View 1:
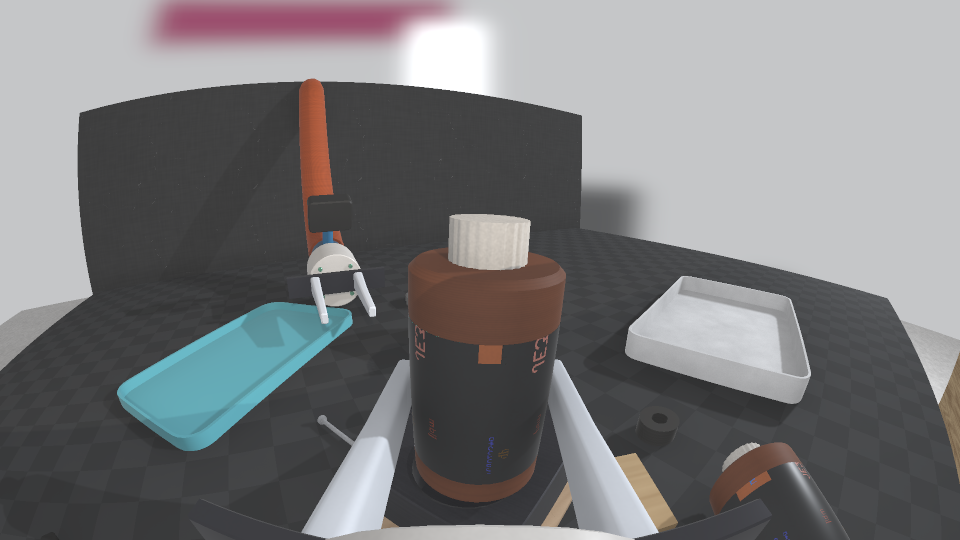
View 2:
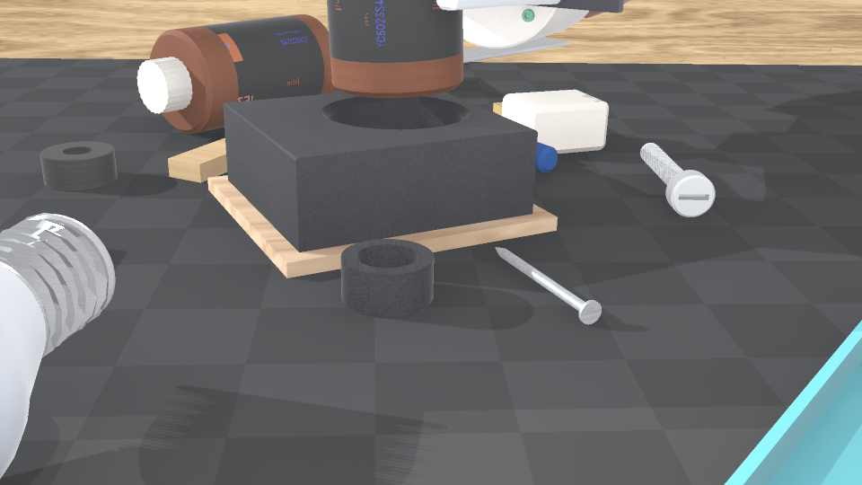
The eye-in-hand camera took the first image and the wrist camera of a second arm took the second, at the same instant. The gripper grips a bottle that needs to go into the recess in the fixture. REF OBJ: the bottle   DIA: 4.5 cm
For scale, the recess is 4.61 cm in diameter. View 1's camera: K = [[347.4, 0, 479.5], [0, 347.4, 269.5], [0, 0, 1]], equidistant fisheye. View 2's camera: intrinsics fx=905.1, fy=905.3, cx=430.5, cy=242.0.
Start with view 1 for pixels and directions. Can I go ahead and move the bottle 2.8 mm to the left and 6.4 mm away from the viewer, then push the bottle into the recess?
No. Swing the bottle's top 3° to the left, pivoting on its bottom. Then make that move, and slide it straight in.

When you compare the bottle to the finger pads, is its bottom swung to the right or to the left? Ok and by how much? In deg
Left, 3°

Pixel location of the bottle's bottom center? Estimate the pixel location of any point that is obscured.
(475, 460)

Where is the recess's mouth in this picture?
(468, 460)

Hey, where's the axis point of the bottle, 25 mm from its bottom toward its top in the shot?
(478, 410)

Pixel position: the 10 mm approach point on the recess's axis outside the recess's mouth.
(467, 443)

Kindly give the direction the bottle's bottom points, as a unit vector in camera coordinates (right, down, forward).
[-0.05, 0.97, 0.25]

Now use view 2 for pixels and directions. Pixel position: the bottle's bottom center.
(398, 86)

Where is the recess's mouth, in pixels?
(395, 110)

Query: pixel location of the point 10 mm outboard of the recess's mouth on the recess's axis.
(395, 81)

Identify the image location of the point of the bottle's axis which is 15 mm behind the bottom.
(396, 41)

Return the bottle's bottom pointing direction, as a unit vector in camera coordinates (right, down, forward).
[0.02, 0.94, 0.35]

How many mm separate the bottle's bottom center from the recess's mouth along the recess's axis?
7.0 mm

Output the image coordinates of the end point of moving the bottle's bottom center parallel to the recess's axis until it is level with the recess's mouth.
(397, 106)

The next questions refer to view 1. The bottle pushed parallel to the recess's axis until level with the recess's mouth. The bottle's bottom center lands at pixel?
(475, 472)

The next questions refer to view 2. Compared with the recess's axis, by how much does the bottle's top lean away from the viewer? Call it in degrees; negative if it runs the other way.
1

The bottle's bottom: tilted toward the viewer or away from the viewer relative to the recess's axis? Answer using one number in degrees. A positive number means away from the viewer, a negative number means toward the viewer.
-1

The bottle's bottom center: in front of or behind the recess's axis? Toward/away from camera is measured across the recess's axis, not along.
Behind

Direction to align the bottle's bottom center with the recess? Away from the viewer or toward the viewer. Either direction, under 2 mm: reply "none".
Toward
